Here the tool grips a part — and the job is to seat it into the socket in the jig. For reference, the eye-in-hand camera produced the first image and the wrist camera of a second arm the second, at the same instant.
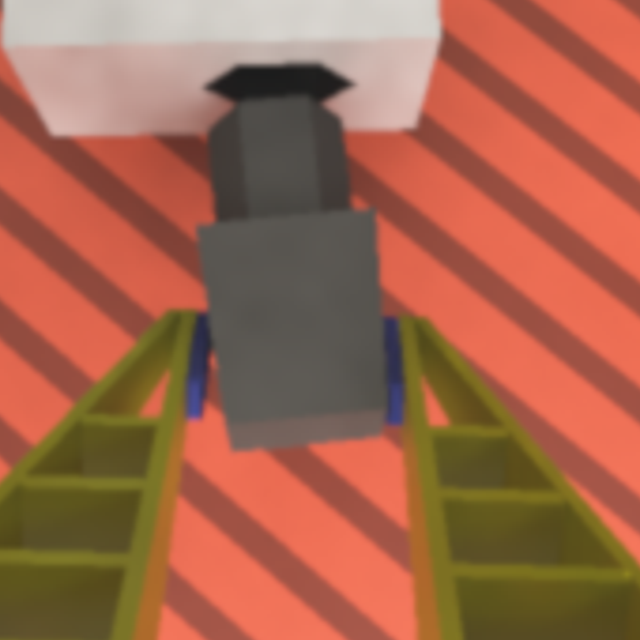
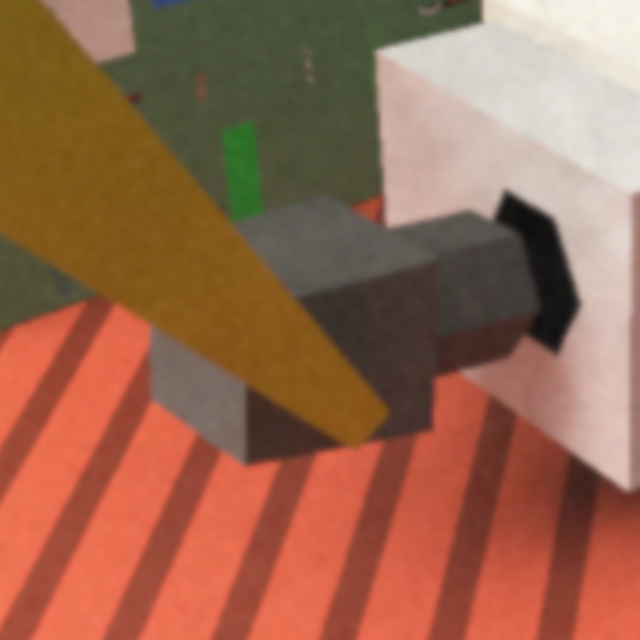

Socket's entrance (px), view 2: x=531, y=272
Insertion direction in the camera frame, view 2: [0.80, -0.36, 0.48]

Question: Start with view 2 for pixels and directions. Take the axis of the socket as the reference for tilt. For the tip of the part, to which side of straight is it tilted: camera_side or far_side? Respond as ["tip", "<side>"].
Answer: ["tip", "far_side"]

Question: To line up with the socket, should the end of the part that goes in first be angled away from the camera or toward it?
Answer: toward
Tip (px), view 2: x=494, y=282
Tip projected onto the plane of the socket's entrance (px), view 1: x=273, y=86
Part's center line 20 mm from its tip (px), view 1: x=291, y=291

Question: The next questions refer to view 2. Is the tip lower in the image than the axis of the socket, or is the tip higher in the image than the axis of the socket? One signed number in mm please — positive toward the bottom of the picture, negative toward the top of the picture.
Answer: 0
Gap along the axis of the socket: 4 mm
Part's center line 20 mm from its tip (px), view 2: x=331, y=323
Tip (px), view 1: x=274, y=121

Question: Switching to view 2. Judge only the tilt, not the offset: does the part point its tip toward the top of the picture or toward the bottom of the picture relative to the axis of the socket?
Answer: Down
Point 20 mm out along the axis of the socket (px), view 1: x=282, y=260
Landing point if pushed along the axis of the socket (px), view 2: x=527, y=272
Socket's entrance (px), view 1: x=279, y=86
